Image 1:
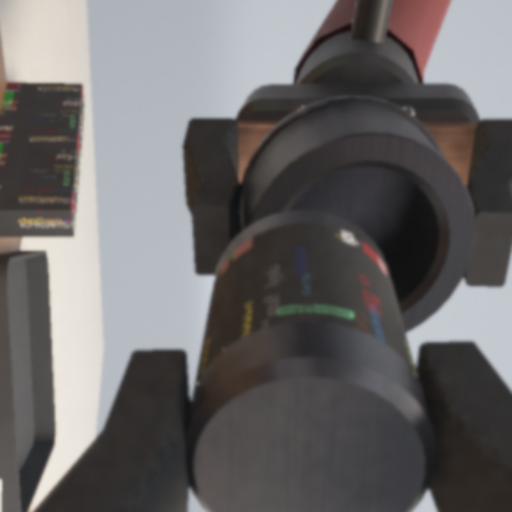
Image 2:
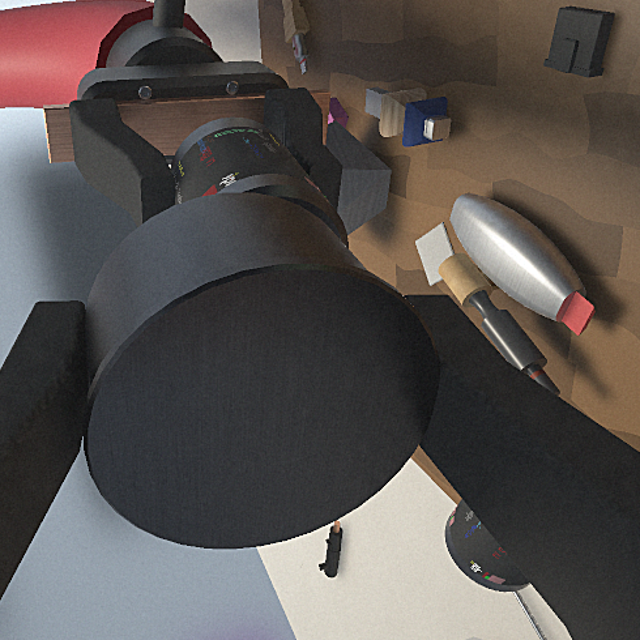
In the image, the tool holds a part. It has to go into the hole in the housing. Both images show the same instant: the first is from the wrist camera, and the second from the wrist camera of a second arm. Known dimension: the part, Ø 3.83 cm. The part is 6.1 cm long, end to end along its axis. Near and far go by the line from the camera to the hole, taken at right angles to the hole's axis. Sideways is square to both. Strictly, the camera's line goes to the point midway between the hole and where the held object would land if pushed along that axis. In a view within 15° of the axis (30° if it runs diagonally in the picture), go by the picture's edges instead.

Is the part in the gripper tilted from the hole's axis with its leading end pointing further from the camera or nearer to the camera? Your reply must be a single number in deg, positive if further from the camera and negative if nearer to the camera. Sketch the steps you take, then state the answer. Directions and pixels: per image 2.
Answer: Leading end at (271, 266)
50 mm back along its center line: (234, 190)
If it were straight, that would be at (223, 190)
The difference has a component of 5.5 px further from the camera
At about 3.07 px/mm, that's 5.5 / 3.07 = 1.8 mm
Its back end leans asin(1.8 / 50) = 2° that way, so its leading end points nearer to the camera
=> -2
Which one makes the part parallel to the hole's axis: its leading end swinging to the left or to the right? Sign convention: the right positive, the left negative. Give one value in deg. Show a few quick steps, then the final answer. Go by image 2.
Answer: Leading end at (271, 266)
50 mm back along its center line: (234, 190)
If it were straight, that would be at (223, 190)
The difference has a component of 10.3 px to the right
At about 3.38 px/mm, that's 10.3 / 3.38 = 3.0 mm
Its back end leans asin(3.0 / 50) = 3° that way, so its leading end points to the left
=> 3
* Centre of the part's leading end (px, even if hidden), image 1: (300, 290)
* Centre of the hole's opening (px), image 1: (359, 249)
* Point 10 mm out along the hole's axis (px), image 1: (366, 266)
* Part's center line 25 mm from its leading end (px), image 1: (302, 348)
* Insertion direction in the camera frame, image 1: [0.01, -0.55, 0.84]
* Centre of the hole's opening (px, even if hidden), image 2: (223, 323)
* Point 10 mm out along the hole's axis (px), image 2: (212, 298)
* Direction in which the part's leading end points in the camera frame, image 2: [0.11, 0.53, -0.84]
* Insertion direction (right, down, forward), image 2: [0.18, 0.53, -0.83]
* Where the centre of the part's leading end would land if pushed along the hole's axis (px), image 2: (301, 314)
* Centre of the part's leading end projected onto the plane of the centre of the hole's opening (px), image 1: (292, 251)
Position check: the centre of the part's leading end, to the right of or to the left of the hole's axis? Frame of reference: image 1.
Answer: Left
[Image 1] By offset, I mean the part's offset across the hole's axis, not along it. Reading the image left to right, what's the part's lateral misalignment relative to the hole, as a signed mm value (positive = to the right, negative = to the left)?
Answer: -15.7 mm
